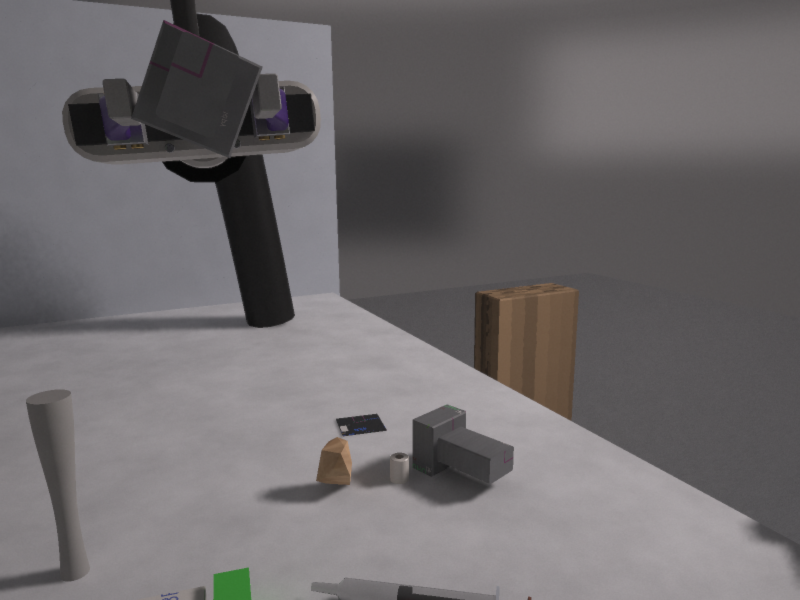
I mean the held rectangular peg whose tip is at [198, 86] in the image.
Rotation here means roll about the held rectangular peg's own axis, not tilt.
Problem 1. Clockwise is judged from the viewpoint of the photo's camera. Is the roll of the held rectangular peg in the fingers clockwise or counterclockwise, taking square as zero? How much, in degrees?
clockwise, 27°

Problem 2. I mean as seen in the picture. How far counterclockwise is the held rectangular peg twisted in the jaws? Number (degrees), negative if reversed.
-27
